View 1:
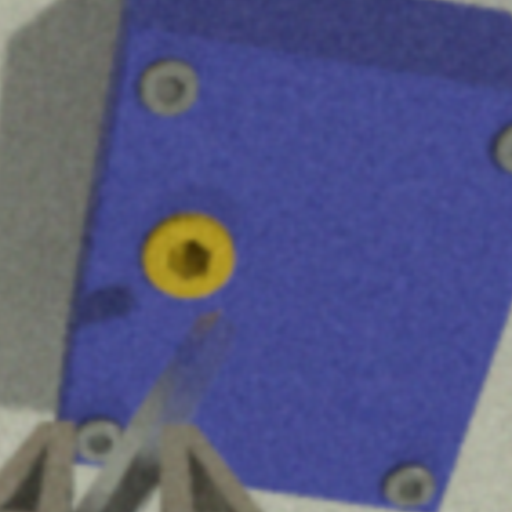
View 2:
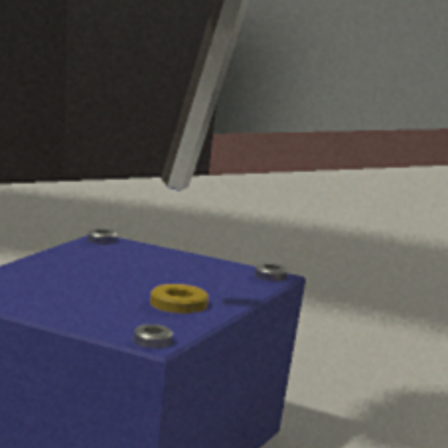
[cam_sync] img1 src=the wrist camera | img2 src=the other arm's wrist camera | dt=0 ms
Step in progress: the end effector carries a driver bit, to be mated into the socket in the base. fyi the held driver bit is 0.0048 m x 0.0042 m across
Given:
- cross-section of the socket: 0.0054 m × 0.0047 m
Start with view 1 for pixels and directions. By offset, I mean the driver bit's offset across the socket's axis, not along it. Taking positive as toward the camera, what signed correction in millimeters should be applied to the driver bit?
-1 mm
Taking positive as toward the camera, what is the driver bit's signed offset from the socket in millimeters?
+1 mm
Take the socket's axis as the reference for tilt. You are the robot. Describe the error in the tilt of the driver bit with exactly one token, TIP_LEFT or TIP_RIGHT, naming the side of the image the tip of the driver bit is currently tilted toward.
TIP_RIGHT
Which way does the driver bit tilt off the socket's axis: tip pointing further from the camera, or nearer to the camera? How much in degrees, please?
9.3 degrees further
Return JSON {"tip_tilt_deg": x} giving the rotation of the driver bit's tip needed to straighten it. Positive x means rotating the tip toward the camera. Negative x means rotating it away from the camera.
{"tip_tilt_deg": 9.3}
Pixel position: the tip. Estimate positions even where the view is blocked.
x=216, y=330
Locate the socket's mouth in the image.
x=189, y=260
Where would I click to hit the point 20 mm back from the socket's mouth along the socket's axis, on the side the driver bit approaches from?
x=194, y=356
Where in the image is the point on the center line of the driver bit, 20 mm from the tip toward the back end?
x=164, y=419
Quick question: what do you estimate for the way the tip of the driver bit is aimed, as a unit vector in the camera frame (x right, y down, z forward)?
[0.29, -0.32, 0.90]
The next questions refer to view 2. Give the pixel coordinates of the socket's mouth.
x=179, y=292
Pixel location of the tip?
x=174, y=184
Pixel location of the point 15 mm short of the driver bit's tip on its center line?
x=203, y=90
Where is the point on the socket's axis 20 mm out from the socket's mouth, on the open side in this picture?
x=191, y=169
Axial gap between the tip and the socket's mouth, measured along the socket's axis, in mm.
18 mm
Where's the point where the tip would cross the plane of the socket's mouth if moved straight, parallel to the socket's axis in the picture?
x=165, y=292
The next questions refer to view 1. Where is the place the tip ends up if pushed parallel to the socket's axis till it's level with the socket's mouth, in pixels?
x=209, y=248
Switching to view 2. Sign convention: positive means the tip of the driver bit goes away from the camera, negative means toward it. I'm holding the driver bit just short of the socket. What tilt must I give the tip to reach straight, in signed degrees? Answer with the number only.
-12.4
